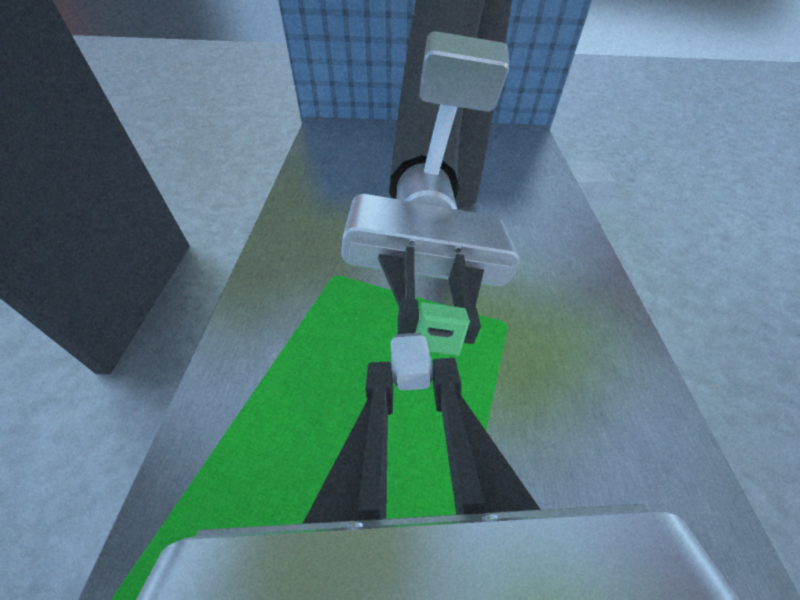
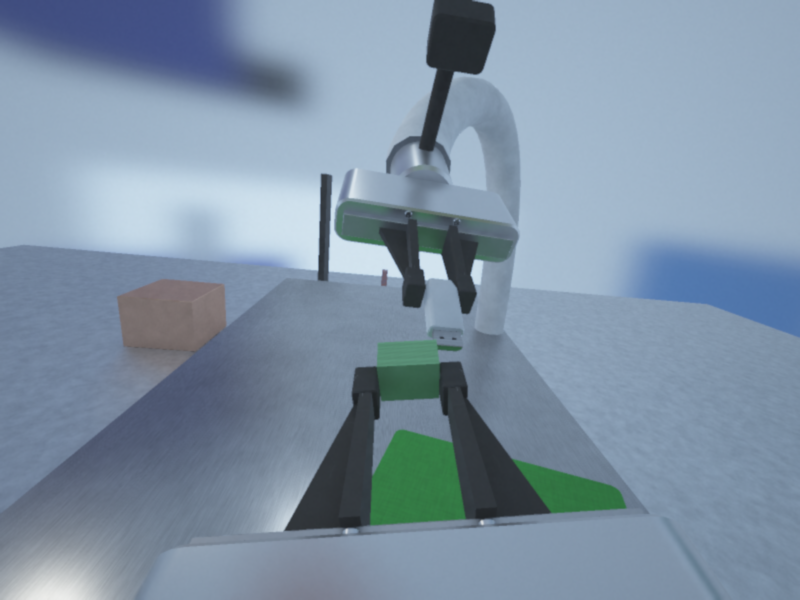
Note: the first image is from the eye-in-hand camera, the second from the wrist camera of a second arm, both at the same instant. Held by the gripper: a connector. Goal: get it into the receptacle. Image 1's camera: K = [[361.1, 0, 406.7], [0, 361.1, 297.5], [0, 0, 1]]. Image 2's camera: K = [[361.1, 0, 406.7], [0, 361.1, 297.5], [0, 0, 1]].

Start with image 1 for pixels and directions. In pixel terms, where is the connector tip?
[407, 337]

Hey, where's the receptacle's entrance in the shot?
[440, 332]

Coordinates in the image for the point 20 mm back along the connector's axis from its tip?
[410, 354]

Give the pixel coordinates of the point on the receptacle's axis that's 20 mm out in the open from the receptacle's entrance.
[444, 355]

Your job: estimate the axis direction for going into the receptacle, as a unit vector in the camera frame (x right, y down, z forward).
[-0.03, -0.47, 0.88]

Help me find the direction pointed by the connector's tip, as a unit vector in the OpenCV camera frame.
[-0.05, -0.32, 0.94]

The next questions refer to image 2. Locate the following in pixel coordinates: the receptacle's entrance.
[411, 351]

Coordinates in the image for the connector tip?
[447, 348]

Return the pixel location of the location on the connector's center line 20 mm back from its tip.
[443, 316]

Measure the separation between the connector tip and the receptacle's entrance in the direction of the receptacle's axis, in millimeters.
4

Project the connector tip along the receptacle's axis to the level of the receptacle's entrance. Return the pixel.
[448, 354]

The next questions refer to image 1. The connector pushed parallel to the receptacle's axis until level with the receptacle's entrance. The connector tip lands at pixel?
[407, 333]

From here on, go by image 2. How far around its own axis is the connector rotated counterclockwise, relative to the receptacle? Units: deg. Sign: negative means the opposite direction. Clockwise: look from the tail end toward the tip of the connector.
13

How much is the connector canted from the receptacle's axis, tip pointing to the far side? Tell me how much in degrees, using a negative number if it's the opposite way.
9

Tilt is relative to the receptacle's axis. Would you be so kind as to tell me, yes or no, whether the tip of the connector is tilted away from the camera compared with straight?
Yes

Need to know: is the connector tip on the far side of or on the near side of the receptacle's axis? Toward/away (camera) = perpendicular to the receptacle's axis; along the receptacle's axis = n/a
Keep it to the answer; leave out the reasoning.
far side

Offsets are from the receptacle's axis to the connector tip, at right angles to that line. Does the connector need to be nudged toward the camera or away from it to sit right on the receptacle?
Toward it

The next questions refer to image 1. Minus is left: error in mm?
-18 mm
